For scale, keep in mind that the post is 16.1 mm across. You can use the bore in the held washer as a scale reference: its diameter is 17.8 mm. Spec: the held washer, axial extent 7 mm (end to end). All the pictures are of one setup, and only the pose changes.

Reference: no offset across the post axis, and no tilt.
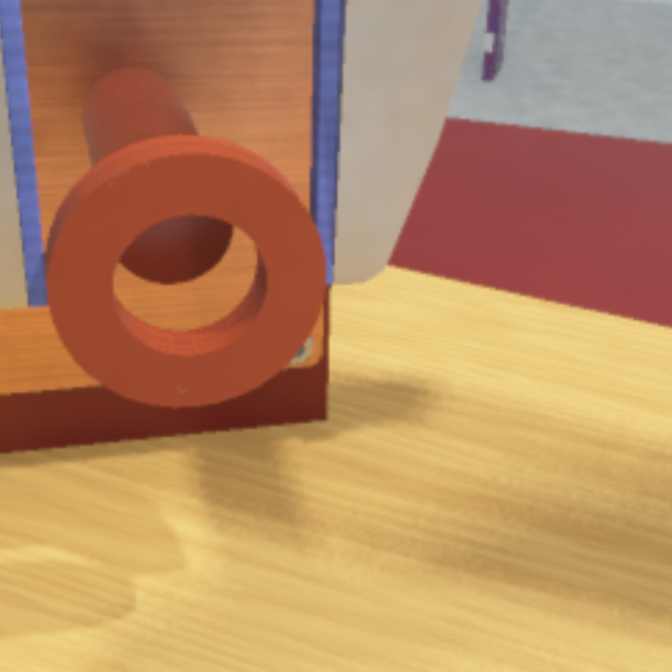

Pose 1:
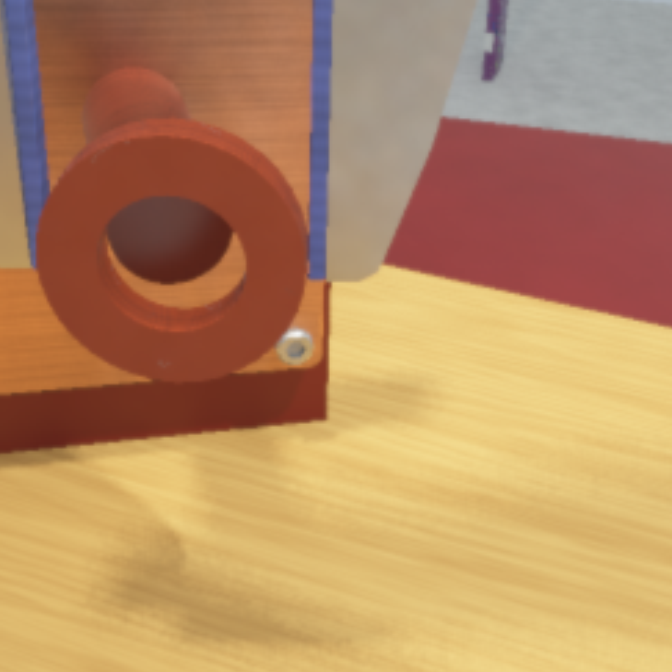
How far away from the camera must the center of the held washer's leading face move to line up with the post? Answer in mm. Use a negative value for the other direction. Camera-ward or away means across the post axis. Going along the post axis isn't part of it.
-0.1

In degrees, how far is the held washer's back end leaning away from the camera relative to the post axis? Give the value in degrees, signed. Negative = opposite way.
-4
